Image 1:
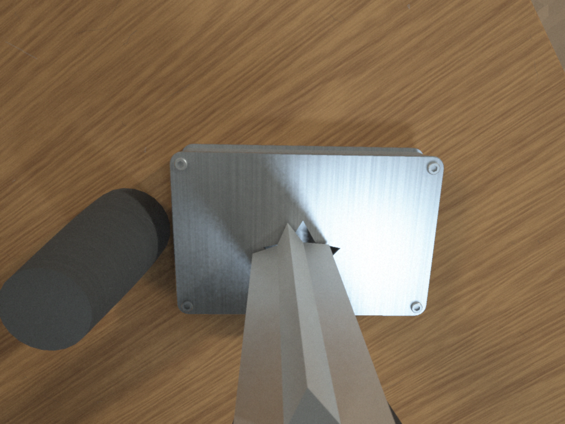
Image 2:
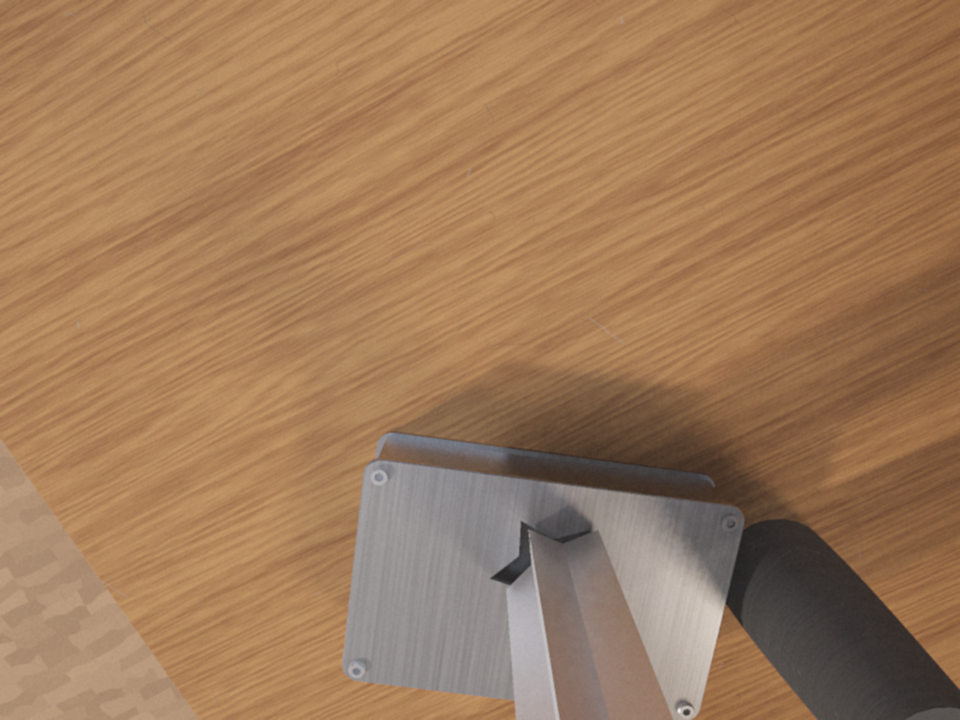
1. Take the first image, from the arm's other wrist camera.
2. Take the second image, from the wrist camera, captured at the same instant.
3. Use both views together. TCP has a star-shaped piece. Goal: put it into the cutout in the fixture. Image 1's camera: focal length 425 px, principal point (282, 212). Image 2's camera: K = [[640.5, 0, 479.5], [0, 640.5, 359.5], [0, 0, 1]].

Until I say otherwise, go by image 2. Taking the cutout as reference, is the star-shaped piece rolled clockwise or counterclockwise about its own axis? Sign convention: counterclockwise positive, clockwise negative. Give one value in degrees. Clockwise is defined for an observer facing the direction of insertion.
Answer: 8
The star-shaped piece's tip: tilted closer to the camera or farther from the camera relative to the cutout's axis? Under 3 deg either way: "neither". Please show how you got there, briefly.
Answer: Tip at (562, 573)
50 mm back along its center line: (586, 675)
If it were straight, that would be at (586, 675)
The difference has a component of 0.0 px closer to the camera
At about 3.42 px/mm, that's 0.0 / 3.42 = 0.0 mm
Its rear end leans asin(0.0 / 50) = 0° that way
=> neither
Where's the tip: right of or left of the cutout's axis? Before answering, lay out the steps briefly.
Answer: Tip at (562, 573), cutout at (547, 569)
Gap along the axis ≈ 1.6 mm
Pushed straight in, it lands at (561, 571)
Its miss has a component of 13.0 px right
Scale that way ≈ 2.98 px/mm
Offset = 13.0 / 2.98 = 4.4 mm
=> Right
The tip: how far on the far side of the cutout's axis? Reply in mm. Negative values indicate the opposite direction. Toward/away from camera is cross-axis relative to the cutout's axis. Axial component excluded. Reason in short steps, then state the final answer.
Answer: Image 2: tip at (562, 573), cutout at (547, 569)
Image 1: tip at (292, 260), cutout at (301, 259)
Let g be the gap along the axis, d the offset away from image 2's camera, and s the offset to the right in image 2
s ≈ 4.4 mm
In image 2 it looks 2.2 mm out along the axis: 0.5 g + 0.87 d - 0.02 s = 2.2
In image 1 it looks -0.3 mm out along the axis: 0.39 g - 0.91 d + 0.15 s = -0.3
Solving: g = 1.6 mm, d = 1.7 mm
=> 1.7
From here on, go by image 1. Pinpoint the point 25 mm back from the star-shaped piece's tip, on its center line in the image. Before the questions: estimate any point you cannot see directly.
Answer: (294, 283)
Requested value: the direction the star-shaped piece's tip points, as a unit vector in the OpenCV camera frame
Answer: [-0.03, -0.28, 0.96]
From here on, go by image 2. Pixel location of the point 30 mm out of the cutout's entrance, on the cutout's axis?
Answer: (558, 622)
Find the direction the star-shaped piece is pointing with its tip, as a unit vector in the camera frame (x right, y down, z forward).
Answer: [0.00, -0.20, 0.98]
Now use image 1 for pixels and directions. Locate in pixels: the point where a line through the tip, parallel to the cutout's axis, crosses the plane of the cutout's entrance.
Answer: (292, 259)
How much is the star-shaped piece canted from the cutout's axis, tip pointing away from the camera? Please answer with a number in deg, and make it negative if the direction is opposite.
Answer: 0
